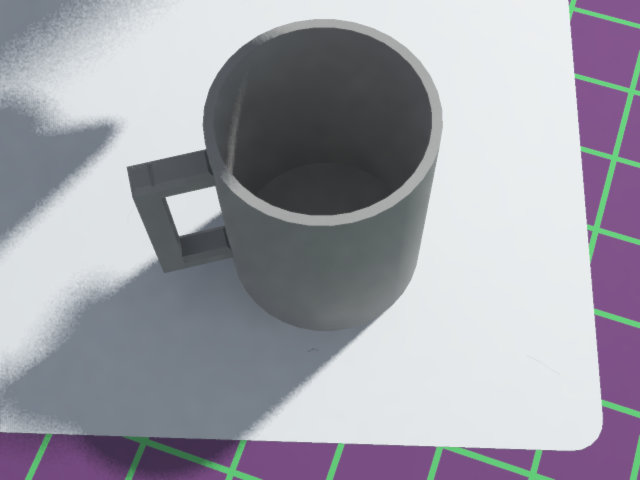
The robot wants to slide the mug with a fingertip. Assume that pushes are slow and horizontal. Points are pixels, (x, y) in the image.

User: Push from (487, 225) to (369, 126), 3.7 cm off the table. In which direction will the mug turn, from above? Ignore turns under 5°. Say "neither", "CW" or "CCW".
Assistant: CCW
